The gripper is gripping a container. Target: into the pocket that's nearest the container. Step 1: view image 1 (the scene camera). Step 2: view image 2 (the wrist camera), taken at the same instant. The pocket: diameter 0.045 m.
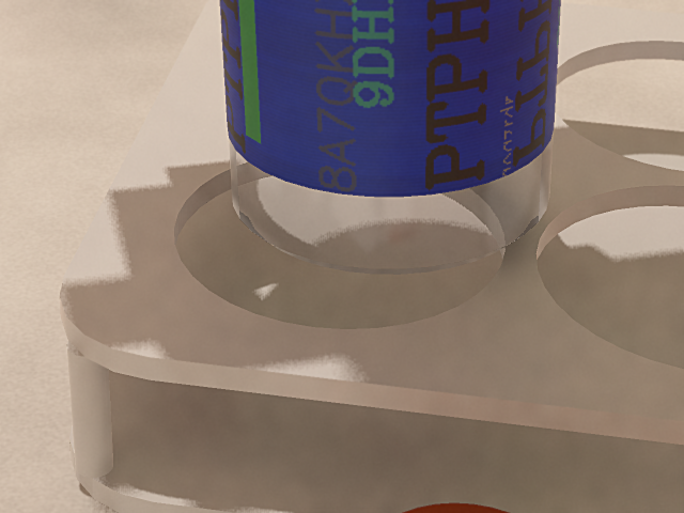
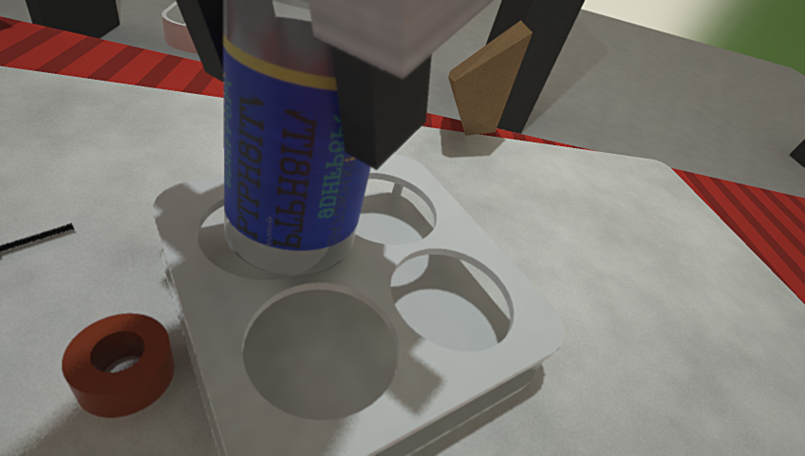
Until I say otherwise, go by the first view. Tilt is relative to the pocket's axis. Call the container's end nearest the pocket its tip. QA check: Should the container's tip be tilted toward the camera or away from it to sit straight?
The tip should be tilted 3° away from the camera.
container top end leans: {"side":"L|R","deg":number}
{"side":"L","deg":3}
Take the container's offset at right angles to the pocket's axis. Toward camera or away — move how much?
6 mm toward the camera.
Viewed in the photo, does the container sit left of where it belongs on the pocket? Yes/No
No
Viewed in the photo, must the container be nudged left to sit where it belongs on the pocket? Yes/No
Yes
